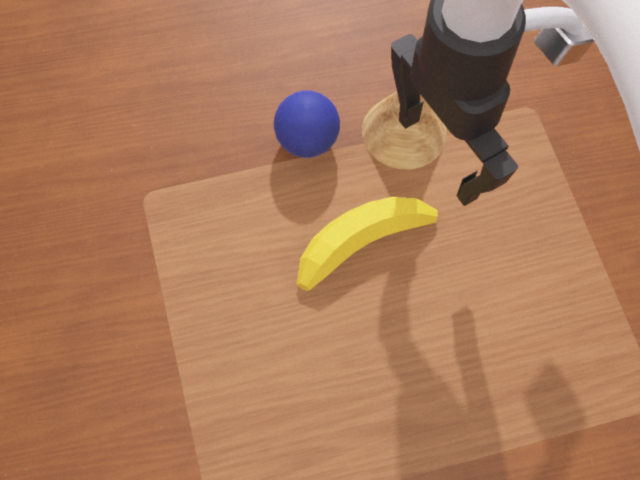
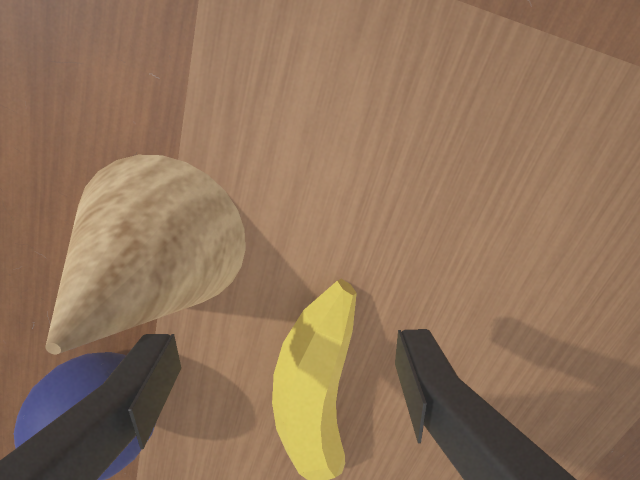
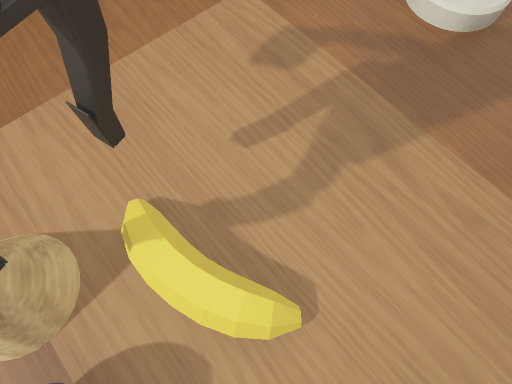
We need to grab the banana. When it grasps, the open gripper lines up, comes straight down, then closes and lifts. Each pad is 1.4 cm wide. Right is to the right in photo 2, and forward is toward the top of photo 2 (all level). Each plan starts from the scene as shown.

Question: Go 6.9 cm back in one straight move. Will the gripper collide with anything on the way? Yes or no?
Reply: No

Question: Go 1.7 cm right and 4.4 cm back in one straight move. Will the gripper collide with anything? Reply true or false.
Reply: false

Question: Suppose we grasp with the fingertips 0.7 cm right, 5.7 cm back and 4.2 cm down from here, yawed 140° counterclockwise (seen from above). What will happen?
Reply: It slips out of the fingers as they lift.
